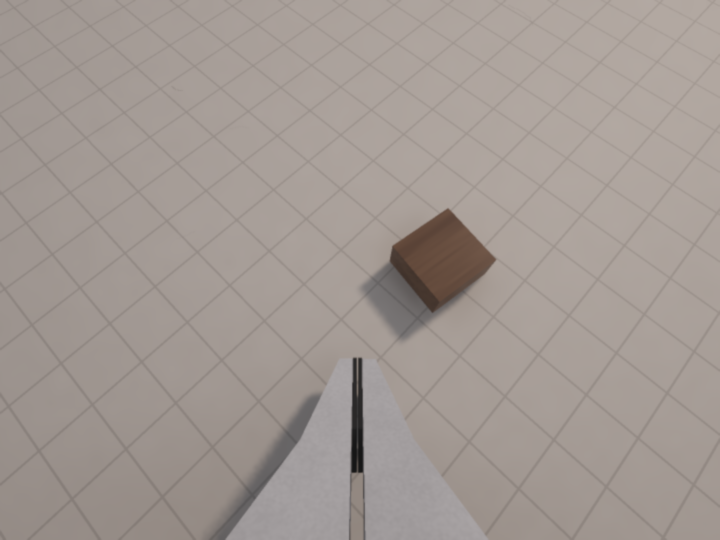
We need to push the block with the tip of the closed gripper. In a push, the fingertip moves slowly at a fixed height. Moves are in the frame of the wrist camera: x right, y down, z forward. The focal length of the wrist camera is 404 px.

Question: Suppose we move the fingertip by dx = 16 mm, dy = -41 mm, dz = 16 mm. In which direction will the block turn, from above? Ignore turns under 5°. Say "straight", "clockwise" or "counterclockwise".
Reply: clockwise
